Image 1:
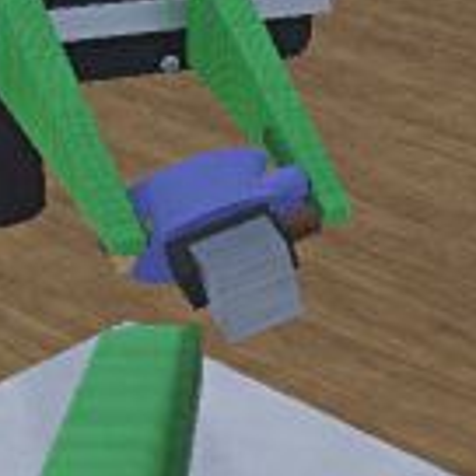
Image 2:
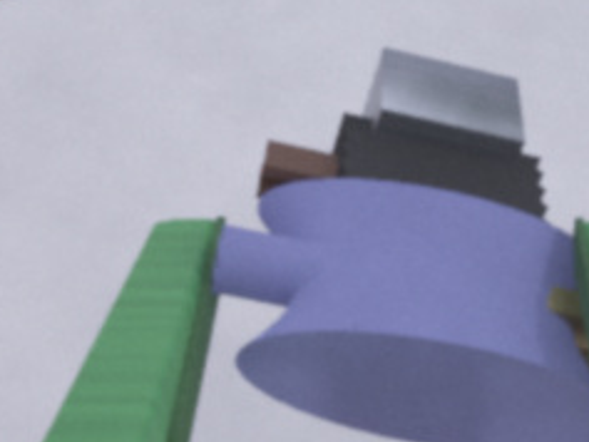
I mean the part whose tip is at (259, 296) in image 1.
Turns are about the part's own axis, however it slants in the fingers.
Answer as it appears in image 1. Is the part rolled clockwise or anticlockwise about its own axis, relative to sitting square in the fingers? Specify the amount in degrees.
15 deg anticlockwise

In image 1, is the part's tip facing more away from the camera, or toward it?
toward

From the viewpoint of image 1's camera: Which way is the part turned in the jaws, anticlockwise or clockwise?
anticlockwise

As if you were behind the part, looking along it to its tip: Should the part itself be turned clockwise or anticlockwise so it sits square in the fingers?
anticlockwise

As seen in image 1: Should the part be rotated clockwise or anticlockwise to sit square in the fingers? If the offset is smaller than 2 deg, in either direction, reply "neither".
clockwise
